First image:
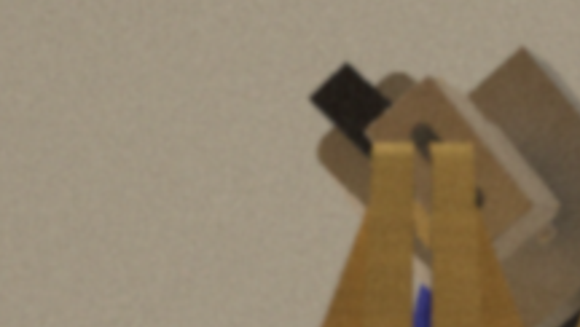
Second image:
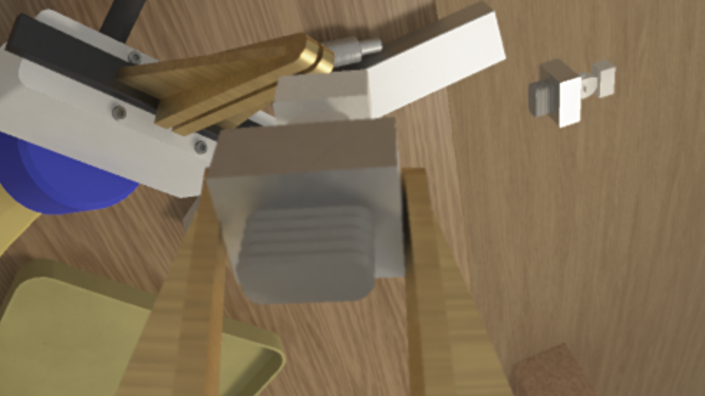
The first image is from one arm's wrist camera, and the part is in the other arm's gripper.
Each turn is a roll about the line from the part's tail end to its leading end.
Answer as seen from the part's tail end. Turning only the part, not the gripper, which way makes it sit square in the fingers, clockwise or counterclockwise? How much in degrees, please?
Clockwise, 8°
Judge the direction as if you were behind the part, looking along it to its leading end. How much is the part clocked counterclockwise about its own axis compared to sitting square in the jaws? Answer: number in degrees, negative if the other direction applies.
+8
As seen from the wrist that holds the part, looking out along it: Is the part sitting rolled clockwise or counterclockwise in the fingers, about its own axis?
Counterclockwise
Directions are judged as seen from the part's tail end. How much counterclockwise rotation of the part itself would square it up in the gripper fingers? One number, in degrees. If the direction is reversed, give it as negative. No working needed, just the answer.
-8
